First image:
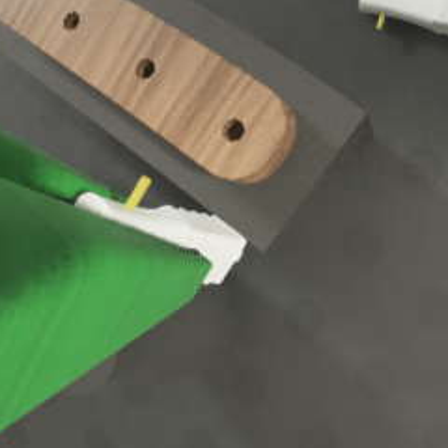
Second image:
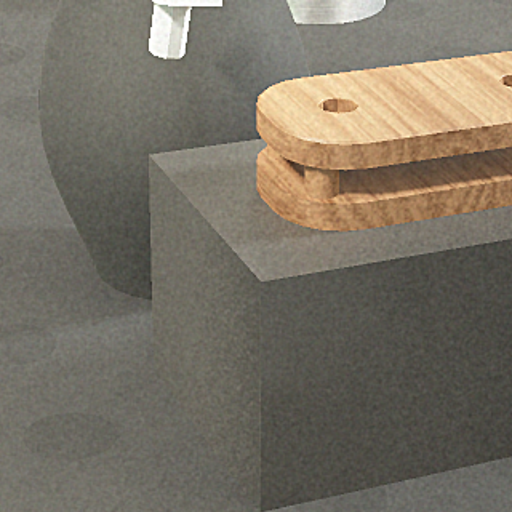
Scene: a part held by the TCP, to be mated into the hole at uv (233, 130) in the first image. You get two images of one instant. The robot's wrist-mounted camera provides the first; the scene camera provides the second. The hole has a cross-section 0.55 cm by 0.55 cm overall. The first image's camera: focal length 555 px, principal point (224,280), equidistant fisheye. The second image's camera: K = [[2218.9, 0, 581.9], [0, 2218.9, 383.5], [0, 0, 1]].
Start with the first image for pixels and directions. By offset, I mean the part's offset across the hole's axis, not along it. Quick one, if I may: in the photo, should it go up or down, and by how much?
Up, 29.2 mm
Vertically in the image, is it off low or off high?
Low
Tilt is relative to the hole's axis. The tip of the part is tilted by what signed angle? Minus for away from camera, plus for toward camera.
+8°
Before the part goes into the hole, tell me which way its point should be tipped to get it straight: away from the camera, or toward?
Away
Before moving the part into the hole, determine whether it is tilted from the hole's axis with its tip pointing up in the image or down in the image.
Down
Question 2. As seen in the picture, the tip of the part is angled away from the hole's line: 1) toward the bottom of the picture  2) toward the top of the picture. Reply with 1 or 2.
1
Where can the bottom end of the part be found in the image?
(232,251)
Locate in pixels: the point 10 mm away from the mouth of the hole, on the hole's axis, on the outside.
(220,123)
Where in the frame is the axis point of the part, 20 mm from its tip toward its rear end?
(193,247)
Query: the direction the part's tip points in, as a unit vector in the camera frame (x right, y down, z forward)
[0.43, 0.00, 0.90]
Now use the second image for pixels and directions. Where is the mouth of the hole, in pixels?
(338,105)
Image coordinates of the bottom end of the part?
(166,53)
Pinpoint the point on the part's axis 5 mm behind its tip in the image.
(170,21)
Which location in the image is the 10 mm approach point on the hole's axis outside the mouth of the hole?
(339,41)
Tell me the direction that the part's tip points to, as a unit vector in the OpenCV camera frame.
[-0.21, 0.89, 0.41]
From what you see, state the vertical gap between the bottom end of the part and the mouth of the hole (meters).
0.0016 m
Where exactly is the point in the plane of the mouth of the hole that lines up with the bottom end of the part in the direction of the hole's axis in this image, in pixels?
(166,63)
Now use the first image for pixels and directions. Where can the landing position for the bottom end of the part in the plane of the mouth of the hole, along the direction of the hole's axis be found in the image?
(234,251)
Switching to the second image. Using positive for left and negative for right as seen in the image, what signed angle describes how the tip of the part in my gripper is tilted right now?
8°
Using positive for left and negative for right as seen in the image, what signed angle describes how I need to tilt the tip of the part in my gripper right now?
-8°
